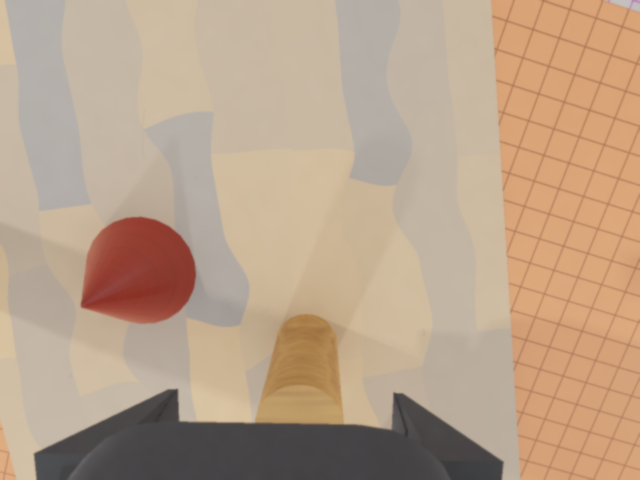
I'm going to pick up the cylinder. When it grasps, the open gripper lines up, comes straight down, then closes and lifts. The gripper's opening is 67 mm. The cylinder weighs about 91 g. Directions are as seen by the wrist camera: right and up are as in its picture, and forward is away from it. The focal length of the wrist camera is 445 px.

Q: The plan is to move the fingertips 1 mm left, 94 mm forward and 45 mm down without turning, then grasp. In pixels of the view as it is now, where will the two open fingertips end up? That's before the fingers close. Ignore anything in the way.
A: [234, 424] and [361, 426]

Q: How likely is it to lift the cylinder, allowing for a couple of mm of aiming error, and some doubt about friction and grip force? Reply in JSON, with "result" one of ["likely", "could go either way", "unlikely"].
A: {"result": "likely"}

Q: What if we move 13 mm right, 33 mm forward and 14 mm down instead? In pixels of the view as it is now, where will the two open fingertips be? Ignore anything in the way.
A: [239, 411] and [412, 414]
